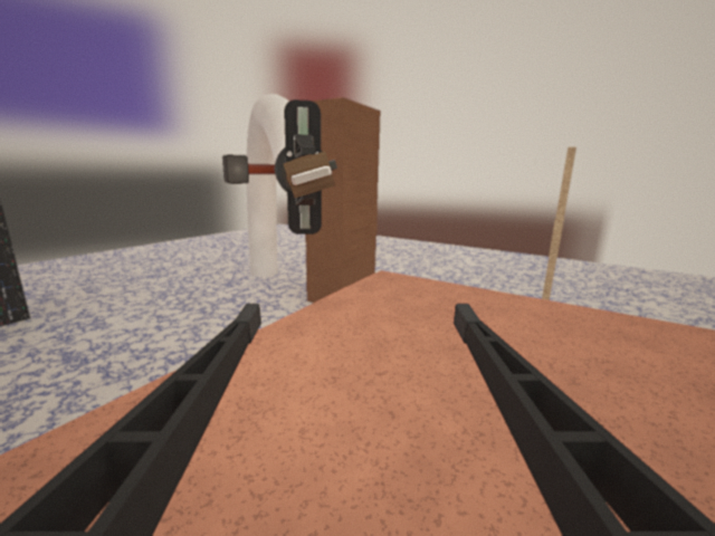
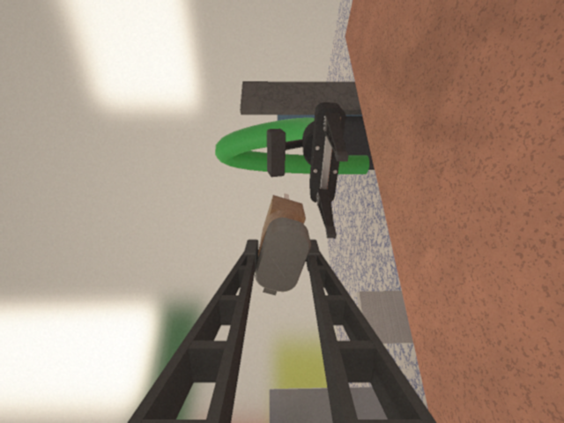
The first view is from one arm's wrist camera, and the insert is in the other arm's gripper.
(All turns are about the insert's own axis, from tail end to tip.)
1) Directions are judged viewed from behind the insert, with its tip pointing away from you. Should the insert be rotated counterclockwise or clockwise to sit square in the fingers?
Counterclockwise
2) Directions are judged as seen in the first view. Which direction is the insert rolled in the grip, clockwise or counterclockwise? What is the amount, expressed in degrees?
Counterclockwise, 17°
